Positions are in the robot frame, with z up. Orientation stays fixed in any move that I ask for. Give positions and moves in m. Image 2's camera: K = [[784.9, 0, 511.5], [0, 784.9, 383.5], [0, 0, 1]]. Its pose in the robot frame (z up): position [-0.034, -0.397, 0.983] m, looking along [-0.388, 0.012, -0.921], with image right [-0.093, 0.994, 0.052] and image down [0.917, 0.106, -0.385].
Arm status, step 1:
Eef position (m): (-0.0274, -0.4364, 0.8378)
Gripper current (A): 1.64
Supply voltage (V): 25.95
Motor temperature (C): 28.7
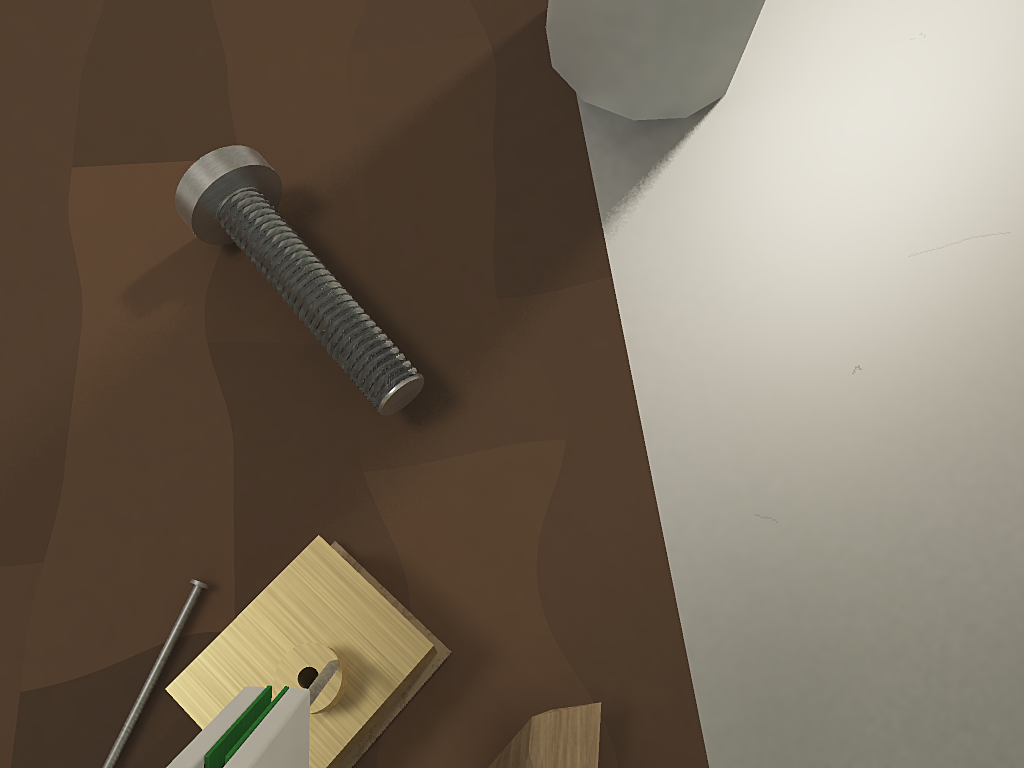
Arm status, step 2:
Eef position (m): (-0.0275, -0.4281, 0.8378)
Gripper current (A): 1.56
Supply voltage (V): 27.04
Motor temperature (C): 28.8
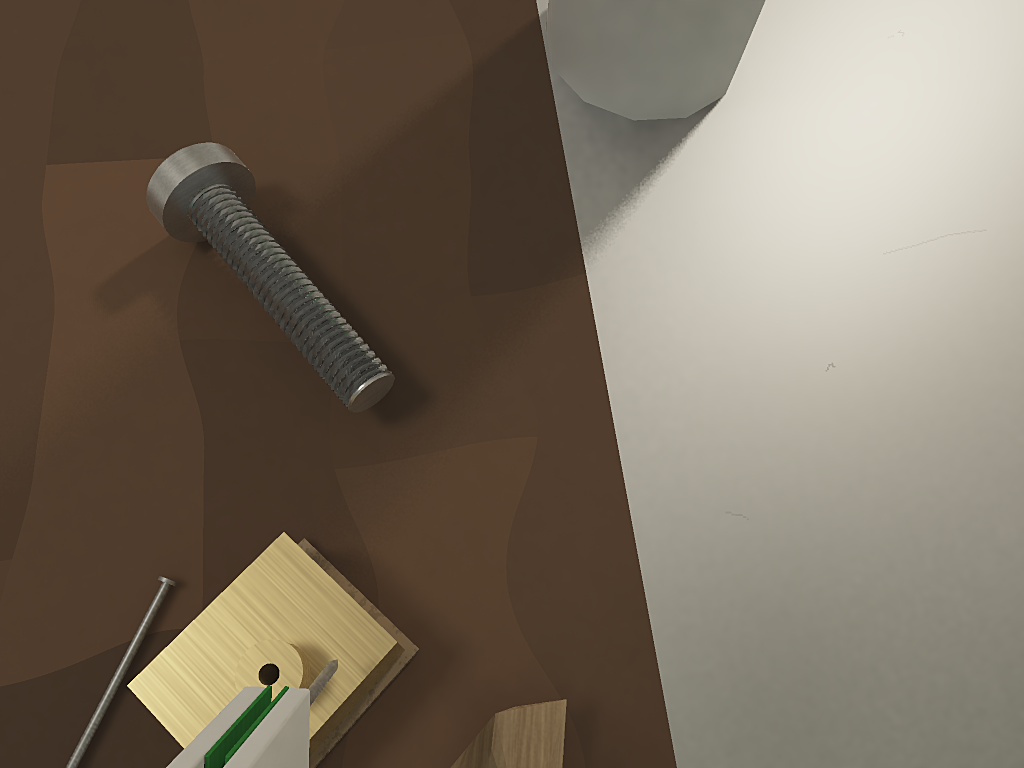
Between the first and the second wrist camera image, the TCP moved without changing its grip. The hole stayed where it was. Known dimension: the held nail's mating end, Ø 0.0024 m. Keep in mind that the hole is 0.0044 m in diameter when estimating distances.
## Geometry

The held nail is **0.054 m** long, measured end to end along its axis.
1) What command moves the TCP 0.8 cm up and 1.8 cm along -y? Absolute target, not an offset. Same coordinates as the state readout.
(-0.0275, -0.4461, 0.8458)
